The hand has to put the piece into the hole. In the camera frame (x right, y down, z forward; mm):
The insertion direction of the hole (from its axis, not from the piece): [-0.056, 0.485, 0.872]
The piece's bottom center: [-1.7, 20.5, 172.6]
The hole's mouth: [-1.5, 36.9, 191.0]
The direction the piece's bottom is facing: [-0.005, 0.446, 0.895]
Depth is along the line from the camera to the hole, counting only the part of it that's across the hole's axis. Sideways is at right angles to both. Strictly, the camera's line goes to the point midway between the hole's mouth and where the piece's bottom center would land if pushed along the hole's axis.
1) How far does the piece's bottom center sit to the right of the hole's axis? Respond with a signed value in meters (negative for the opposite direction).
-0.0022
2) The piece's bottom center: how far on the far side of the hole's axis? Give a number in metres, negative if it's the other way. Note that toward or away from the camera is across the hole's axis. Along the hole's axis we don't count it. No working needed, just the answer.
0.0052
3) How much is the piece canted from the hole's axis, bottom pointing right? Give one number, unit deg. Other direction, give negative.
3
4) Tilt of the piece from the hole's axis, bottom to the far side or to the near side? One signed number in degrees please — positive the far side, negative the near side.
3
